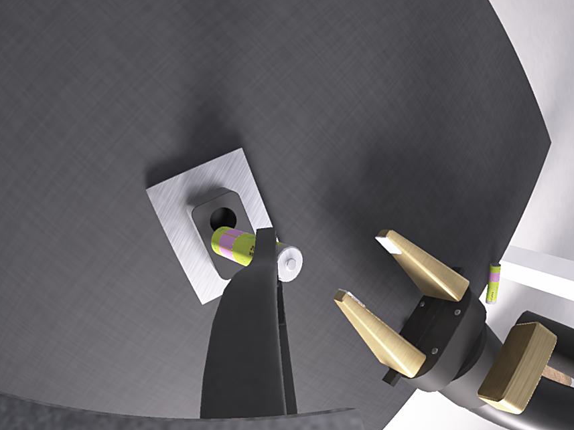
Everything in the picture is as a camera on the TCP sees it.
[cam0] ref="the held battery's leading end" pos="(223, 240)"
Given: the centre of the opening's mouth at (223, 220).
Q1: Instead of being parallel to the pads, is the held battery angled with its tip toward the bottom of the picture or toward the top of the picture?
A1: down

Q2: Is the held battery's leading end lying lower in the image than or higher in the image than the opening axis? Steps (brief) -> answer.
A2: Tip at (223, 240), opening at (223, 220)
Gap along the axis ≈ 13.9 mm
Pushed straight in, it lands at (217, 234)
Its miss has a component of 12.7 px toward the bottom of the picture
Scale that way ≈ 1.81 px/mm
Offset = 12.7 / 1.81 = 7.0 mm
=> lower
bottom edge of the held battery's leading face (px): (224, 254)
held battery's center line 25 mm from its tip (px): (252, 251)
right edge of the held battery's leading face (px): (235, 238)
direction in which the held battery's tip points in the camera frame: [-0.67, -0.08, 0.74]
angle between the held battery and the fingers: 40°
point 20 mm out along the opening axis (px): (233, 228)
